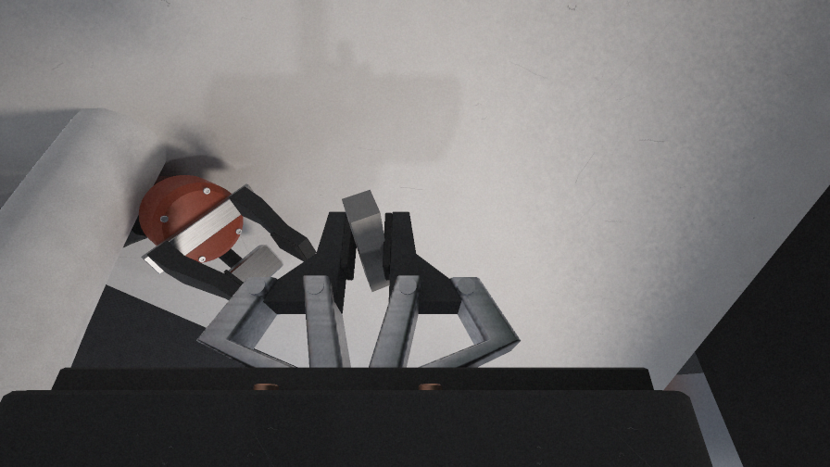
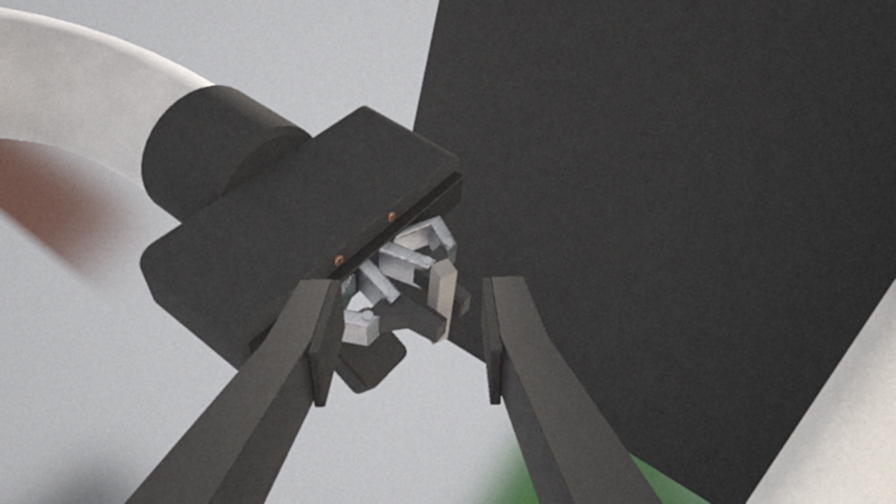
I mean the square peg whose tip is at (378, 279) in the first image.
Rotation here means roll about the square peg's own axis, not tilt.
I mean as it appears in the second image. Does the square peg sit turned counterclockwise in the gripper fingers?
no

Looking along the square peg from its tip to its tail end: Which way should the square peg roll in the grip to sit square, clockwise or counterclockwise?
counterclockwise

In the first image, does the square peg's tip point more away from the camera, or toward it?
away

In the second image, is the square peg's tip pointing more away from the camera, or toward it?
toward

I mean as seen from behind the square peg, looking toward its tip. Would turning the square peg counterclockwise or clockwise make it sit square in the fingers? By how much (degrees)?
clockwise, 23°

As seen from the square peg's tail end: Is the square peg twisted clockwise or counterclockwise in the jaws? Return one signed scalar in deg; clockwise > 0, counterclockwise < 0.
-23
